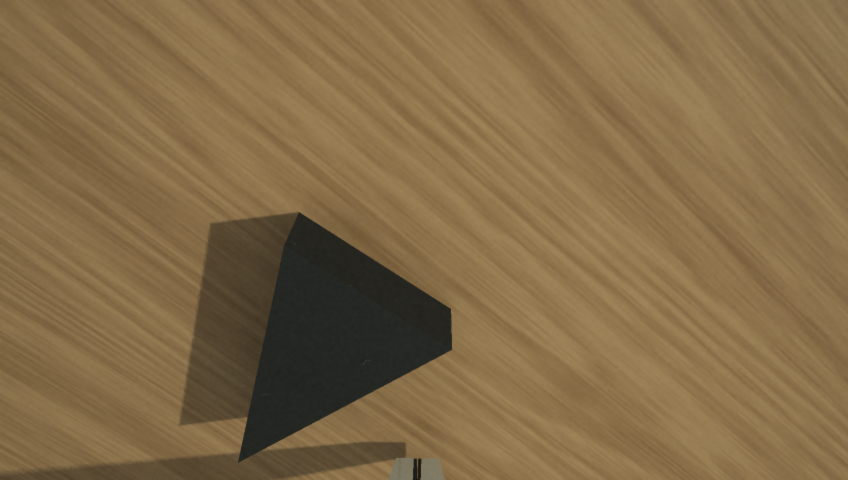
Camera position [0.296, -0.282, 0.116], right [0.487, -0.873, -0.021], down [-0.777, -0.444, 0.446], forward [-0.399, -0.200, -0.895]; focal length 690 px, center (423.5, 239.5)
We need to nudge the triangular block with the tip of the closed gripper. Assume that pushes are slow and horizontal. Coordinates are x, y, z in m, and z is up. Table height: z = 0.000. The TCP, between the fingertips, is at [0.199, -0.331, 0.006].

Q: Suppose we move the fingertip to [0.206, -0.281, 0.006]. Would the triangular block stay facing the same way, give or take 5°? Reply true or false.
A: false

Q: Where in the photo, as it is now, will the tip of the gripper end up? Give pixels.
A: [210, 347]

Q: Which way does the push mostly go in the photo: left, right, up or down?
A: left
